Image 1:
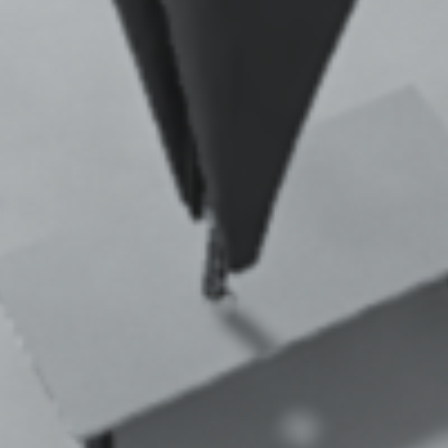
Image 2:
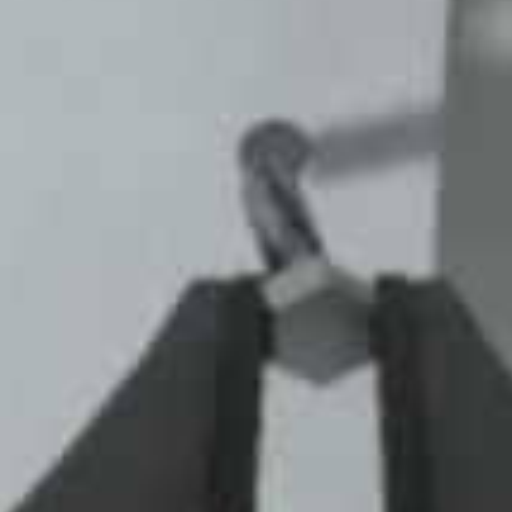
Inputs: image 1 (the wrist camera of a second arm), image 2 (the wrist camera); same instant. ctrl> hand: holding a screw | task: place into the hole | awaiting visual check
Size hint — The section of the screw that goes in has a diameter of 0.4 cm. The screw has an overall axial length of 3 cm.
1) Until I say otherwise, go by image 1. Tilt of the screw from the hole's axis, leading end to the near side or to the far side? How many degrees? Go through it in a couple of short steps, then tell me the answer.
If it were straight, the screw would be seen about 32° from end-on
It's seen about 26° from end-on
Its rear end leans 32 - 26 = 6° to the near side, so its leading end points to the far side
Answer: 6 degrees to the far side
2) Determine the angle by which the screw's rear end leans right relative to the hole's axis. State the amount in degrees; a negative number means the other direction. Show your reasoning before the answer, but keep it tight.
Leading end at (213, 291)
10 mm back along its center line: (217, 262)
If it were straight, that would be at (213, 255)
The difference has a component of 4.5 px right
At about 6.7 px/mm, that's 4.5 / 6.7 = 0.7 mm
Its rear end leans asin(0.7 / 10) = 4° that way, so its leading end points left
Answer: 4
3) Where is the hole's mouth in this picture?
(221, 301)
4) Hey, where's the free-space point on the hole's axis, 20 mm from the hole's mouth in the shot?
(221, 229)
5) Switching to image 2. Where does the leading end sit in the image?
(267, 184)
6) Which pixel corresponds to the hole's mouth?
(275, 155)
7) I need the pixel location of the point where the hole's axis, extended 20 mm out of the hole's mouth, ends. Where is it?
(269, 247)
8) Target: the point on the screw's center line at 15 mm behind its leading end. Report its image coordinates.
(292, 253)
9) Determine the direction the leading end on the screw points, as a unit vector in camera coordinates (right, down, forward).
[-0.13, -0.24, 0.96]
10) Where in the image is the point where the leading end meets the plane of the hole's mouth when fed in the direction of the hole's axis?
(268, 171)
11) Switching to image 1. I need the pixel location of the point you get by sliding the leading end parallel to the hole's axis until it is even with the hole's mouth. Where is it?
(213, 302)
